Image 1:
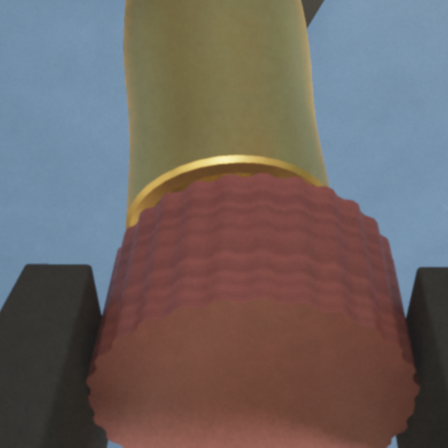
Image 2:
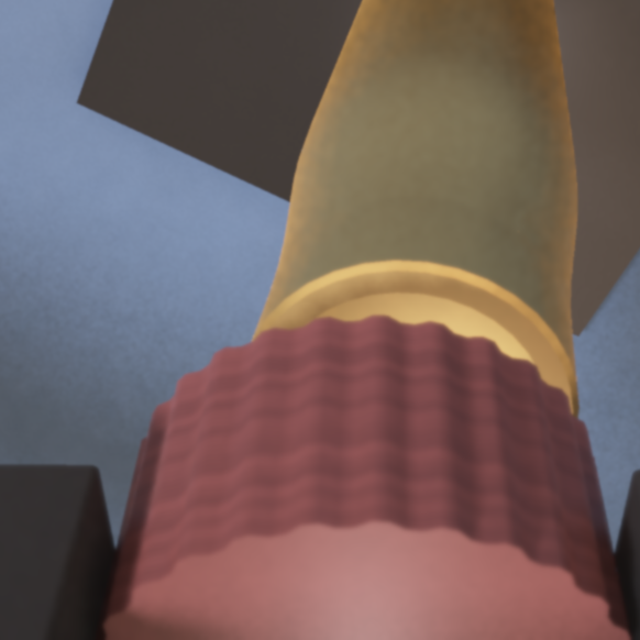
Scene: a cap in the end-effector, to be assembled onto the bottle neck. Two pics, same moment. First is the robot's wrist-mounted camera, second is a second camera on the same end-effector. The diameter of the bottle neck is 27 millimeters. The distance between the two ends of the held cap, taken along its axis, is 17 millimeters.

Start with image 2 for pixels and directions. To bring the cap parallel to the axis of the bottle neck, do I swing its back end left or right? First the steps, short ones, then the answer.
Leading end at [367, 487]
10 mm back along its center line: [365, 605]
If it were straight, that would be at [350, 589]
The difference has a component of 17.5 px right
At about 15.23 px/mm, that's 17.5 / 15.23 = 1.1 mm
Its back end leans asin(1.1 / 10) = 6° that way, so its leading end points left
Answer: Left
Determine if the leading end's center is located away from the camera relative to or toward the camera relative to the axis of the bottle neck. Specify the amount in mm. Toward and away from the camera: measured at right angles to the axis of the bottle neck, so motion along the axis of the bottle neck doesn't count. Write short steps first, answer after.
Image 2: leading end at [367, 487], bottle neck at [407, 412]
Image 1: leading end at [255, 277], bottle neck at [232, 229]
Let g be the gap along the axis, d the offset away from image 2's camera, and s the offset to the right in image 2
s ≈ -2.2 mm
In image 2 it looks 5.7 mm out along the axis: 0.61 g + 0.79 d + 0.02 s = 5.7
In image 1 it looks 6.0 mm out along the axis: 0.81 g - 0.59 d - 0.08 s = 6.0
Solving: g = 8.0 mm, d = 1.1 mm
Answer: Away, 1.1 mm
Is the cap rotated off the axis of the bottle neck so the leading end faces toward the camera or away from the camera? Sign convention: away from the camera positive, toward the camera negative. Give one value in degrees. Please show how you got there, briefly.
If it were straight, the cap would be seen about 41° from end-on
It's seen about 49° from end-on
Its back end leans 49 - 41 = 8° away from the camera, so its leading end points toward the camera
Answer: -8
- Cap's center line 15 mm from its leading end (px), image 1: [253, 391]
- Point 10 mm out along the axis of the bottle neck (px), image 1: [237, 297]
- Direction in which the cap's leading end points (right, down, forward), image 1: [-0.01, -0.60, 0.80]
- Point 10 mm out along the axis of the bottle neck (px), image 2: [396, 498]
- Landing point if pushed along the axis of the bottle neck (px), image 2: [378, 419]
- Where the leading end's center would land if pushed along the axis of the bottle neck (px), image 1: [249, 224]
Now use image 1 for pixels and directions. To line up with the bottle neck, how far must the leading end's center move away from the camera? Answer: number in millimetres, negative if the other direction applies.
+0.8
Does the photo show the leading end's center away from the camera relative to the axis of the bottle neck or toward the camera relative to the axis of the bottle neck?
Toward
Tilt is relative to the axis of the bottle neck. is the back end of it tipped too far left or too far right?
left
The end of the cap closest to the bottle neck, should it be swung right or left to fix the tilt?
It should be swung left.
